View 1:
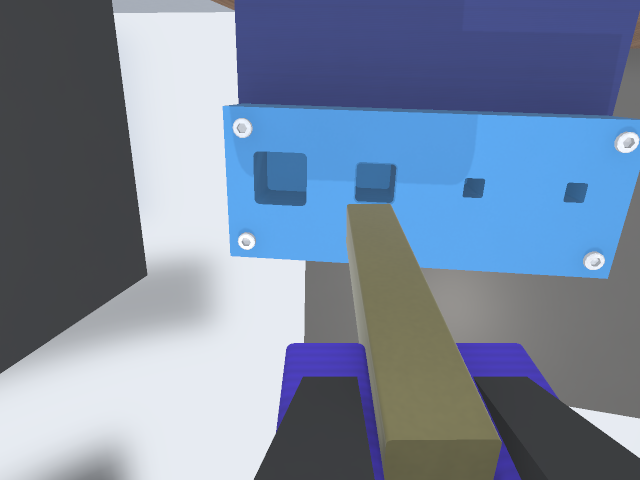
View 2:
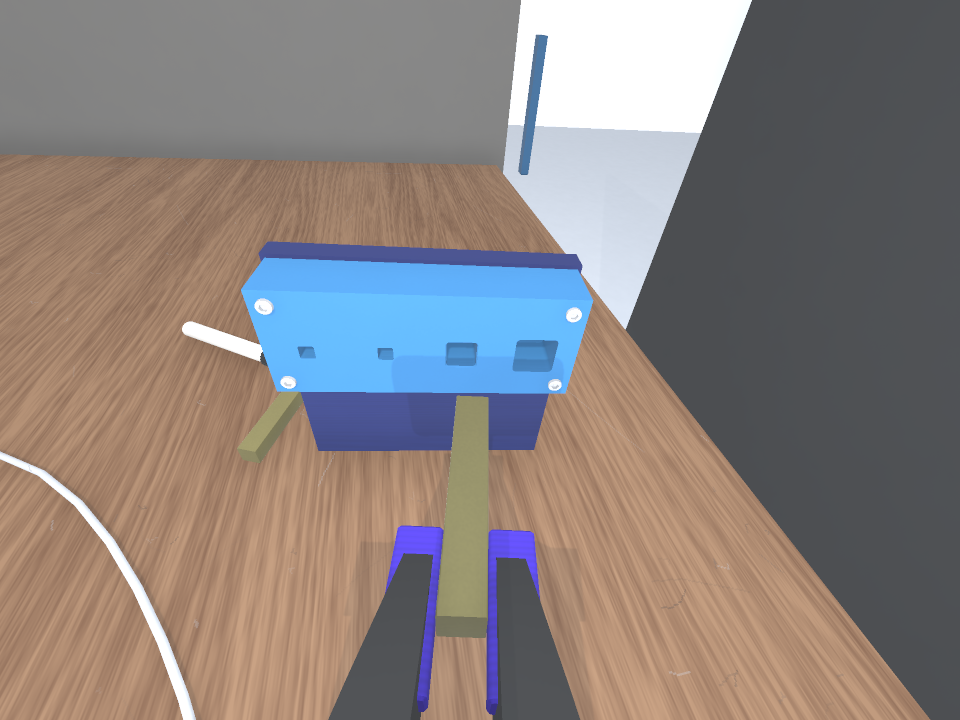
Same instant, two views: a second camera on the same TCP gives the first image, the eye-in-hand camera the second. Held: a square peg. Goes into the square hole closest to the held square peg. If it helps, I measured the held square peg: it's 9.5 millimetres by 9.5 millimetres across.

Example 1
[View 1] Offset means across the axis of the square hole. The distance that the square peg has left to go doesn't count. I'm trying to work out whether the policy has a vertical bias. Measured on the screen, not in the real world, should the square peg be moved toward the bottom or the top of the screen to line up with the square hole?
Top

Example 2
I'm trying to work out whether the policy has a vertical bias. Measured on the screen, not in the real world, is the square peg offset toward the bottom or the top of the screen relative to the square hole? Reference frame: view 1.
Bottom

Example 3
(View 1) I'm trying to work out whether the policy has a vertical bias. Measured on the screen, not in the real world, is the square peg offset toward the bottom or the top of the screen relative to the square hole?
Bottom

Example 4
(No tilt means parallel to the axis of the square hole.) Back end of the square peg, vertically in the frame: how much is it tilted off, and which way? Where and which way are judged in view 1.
4°, down

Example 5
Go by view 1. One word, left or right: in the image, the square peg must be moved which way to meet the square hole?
right

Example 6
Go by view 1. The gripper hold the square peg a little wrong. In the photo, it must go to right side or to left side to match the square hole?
Right side

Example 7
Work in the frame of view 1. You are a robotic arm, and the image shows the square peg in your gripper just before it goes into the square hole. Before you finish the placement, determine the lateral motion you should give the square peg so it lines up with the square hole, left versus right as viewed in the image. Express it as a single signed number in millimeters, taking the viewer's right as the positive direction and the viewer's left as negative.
+2.4 mm

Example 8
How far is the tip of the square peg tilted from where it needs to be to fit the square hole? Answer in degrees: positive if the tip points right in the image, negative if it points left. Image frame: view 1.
-5°
